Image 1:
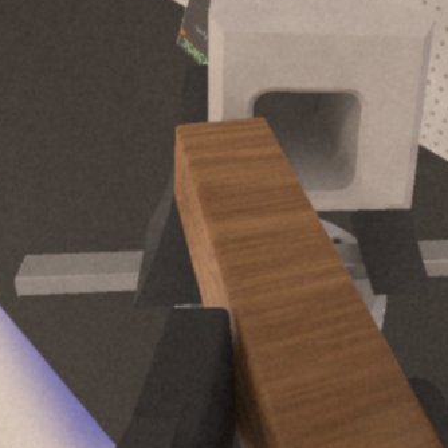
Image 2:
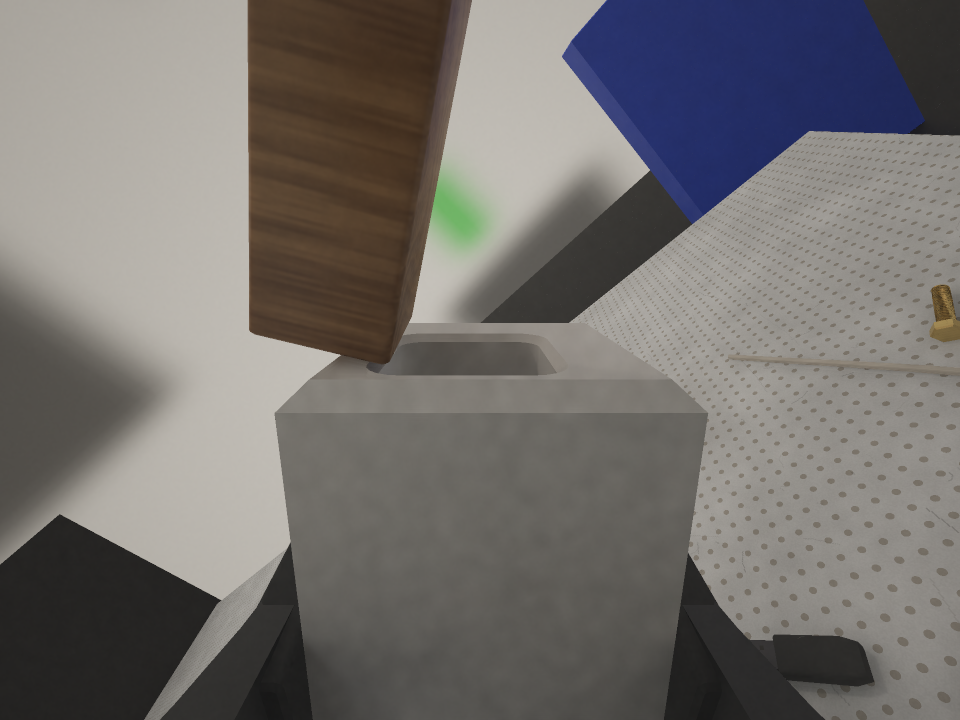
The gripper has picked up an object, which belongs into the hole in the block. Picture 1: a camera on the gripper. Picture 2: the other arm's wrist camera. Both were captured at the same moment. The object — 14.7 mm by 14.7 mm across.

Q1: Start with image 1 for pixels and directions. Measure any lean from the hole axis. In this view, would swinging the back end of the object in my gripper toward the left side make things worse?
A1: No
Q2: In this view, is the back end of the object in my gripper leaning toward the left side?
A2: No
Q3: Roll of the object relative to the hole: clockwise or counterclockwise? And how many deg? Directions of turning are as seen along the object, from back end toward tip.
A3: Clockwise, 1 degree
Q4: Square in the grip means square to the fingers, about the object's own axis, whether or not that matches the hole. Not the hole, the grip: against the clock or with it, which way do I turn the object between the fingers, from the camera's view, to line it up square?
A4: against
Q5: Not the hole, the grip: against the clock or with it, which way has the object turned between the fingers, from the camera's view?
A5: with
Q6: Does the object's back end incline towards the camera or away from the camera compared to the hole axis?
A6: Away
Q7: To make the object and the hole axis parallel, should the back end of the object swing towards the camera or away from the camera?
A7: Towards
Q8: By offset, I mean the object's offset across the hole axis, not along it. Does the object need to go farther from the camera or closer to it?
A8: Farther from the camera, by 2.3 mm.
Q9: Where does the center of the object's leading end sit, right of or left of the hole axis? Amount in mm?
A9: Left, 14.9 mm
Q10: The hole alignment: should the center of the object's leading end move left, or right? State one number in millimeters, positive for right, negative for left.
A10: 14.9
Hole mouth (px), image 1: [306, 145]
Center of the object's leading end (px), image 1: [219, 156]
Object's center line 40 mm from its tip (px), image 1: [304, 374]
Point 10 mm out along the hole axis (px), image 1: [315, 170]
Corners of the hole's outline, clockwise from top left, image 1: [253, 93], [364, 94], [355, 193], [250, 195]
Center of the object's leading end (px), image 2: [341, 323]
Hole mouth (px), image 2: [468, 350]
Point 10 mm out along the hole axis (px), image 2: [468, 265]
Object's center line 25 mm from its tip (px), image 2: [367, 78]
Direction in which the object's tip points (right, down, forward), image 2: [-0.24, 0.86, 0.45]
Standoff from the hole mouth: 3.4 mm
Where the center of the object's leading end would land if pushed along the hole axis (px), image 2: [343, 351]
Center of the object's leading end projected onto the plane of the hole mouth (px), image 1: [219, 148]
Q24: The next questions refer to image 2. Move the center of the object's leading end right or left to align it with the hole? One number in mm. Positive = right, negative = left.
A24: 14.9
